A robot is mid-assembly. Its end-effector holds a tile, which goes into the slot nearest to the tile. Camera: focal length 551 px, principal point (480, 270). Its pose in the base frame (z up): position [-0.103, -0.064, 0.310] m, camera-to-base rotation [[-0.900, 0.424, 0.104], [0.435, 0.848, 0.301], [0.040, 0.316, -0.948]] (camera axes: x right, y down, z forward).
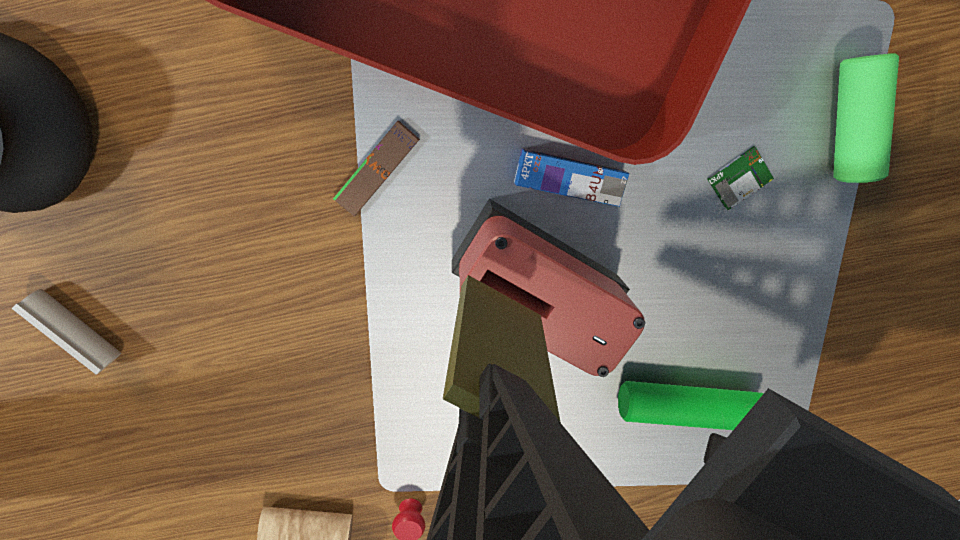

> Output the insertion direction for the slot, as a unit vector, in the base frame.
[0.00, 0.00, -1.00]

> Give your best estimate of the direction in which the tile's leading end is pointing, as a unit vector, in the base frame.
[-0.07, 0.01, -1.00]

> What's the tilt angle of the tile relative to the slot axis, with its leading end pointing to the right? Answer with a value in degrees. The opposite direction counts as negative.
4.0

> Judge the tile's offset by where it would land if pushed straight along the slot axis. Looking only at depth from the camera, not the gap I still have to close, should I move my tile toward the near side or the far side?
Toward the far side.

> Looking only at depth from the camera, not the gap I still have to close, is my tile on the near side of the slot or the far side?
It's on the near side.

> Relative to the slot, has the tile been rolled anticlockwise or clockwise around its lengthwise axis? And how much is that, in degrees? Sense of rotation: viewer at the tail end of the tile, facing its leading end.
Anticlockwise, 1.0°

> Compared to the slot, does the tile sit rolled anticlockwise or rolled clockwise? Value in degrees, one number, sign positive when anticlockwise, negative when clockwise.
1.0

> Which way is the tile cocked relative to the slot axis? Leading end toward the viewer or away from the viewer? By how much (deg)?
Toward, 0.1°

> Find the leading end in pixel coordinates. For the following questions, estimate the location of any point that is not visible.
(501, 300)

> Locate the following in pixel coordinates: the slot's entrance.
(517, 294)

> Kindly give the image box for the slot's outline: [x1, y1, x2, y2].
[479, 269, 554, 319]

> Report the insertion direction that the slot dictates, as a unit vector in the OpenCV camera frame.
[-0.04, -0.32, 0.95]

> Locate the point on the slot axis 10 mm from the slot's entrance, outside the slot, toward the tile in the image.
(519, 302)

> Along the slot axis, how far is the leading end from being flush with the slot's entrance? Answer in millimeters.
21.7 mm

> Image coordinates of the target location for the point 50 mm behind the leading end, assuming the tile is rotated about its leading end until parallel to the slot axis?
(511, 350)

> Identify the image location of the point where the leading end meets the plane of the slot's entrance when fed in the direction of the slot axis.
(498, 284)
